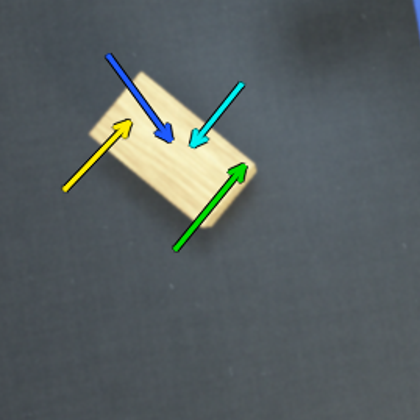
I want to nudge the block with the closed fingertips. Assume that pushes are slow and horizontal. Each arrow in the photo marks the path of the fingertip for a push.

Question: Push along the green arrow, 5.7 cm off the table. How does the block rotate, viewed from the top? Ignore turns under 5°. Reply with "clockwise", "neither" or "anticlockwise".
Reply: anticlockwise
